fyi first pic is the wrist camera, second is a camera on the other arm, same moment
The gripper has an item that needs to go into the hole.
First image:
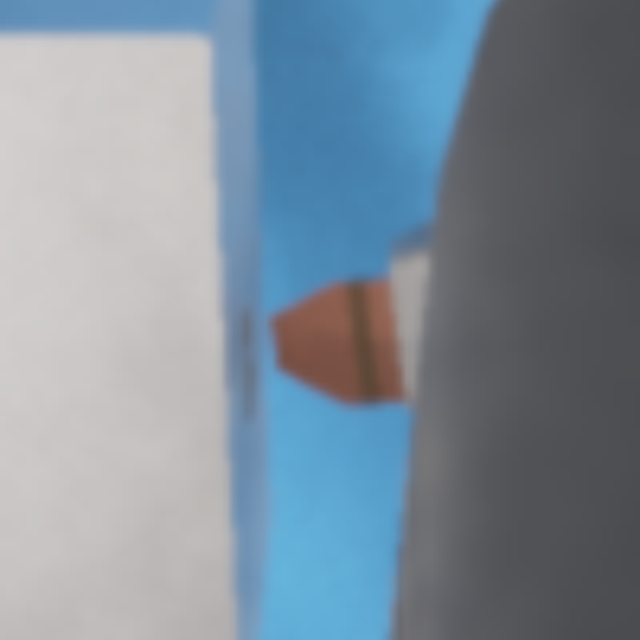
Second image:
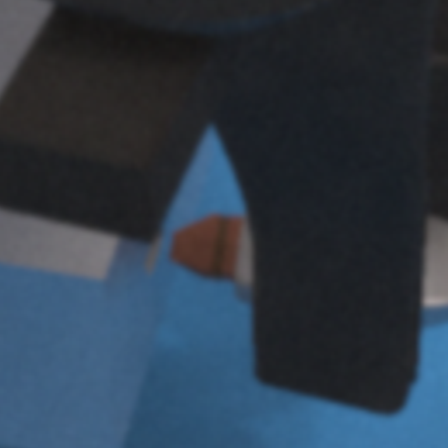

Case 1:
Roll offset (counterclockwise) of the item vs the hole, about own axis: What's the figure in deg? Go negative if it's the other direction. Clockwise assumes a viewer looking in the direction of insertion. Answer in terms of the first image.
0.3
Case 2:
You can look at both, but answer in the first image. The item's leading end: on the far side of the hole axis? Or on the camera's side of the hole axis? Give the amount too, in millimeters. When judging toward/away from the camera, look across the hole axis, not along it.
0.5 mm to the far side
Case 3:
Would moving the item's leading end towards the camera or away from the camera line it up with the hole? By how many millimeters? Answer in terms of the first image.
0.5 mm towards
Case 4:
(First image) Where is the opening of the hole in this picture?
(248, 367)
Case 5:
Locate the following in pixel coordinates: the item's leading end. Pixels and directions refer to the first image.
(273, 338)
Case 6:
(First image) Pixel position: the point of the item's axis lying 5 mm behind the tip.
(371, 330)
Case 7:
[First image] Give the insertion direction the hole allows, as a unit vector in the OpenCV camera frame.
[-1.00, 0.00, -0.02]
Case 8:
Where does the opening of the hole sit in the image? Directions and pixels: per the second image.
(156, 244)
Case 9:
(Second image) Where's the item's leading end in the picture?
(171, 248)
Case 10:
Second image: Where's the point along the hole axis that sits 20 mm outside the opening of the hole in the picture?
(369, 278)
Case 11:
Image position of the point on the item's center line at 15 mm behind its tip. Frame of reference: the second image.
(331, 262)
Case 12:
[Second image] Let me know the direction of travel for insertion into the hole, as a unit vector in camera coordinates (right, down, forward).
[-0.96, -0.11, 0.25]
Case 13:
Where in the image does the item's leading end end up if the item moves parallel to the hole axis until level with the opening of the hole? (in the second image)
(158, 246)
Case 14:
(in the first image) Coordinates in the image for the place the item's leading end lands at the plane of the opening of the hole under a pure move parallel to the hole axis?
(249, 338)
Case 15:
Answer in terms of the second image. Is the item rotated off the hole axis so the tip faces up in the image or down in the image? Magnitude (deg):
4.2 degrees down
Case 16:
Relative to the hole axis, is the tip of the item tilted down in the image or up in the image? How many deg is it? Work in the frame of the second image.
4.2 degrees down
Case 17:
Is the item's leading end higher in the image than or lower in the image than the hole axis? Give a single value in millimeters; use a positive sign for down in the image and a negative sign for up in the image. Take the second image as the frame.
0.1
